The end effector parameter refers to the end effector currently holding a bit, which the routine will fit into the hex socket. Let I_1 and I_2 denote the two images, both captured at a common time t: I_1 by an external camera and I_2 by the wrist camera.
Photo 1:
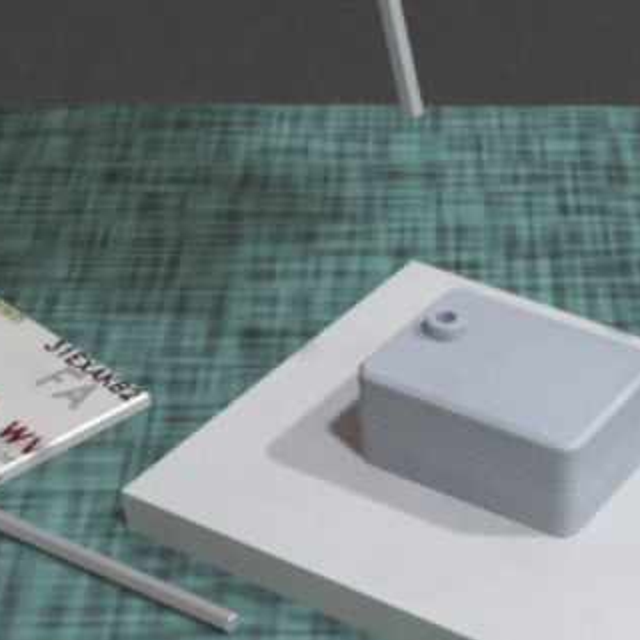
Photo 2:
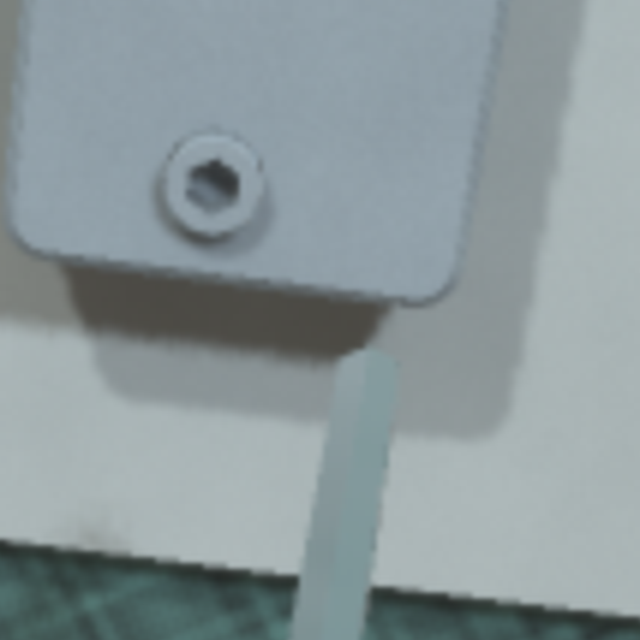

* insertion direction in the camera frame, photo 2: [0.00, -0.41, 0.91]
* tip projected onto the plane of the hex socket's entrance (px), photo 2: (340, 197)
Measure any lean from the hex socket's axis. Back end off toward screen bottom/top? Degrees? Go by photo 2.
Toward screen bottom, 16°
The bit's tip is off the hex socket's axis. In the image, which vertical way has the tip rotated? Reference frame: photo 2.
Up
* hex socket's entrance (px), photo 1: (446, 317)
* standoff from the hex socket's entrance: 57 mm
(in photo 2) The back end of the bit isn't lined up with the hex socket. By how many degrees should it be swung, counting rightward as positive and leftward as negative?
+7°
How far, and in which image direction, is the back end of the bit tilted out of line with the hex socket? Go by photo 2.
7° to the left
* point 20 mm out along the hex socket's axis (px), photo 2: (210, 238)
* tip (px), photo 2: (369, 372)
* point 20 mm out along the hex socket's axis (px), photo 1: (444, 243)
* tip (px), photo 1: (413, 115)
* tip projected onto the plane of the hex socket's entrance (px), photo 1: (420, 341)
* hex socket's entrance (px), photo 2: (213, 187)
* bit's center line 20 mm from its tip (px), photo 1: (393, 20)
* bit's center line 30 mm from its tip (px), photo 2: (328, 623)
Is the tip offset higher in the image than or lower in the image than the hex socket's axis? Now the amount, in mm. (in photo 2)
lower, 1 mm
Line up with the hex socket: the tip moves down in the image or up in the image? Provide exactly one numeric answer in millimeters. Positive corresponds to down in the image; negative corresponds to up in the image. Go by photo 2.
-1
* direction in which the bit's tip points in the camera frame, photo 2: [0.12, -0.64, 0.76]
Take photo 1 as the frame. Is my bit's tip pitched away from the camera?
No.
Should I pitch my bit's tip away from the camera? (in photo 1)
Yes.
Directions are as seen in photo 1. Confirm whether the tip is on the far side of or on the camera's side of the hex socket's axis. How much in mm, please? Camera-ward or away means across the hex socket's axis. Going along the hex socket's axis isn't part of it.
camera's side, 10 mm
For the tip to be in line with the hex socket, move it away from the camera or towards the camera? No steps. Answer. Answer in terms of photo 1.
away
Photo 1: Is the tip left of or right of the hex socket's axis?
left
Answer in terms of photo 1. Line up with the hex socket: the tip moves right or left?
right
